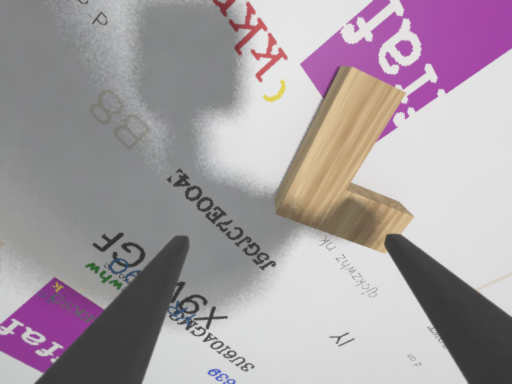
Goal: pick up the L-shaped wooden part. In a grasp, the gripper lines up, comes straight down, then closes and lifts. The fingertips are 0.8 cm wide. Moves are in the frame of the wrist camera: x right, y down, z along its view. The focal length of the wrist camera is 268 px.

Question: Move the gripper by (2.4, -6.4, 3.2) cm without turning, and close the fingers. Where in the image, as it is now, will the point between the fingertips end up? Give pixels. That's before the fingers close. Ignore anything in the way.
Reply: (324, 109)

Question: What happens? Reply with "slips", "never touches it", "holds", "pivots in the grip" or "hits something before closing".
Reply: holds

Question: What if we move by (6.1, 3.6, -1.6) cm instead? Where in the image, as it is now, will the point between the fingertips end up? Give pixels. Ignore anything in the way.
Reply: (463, 348)
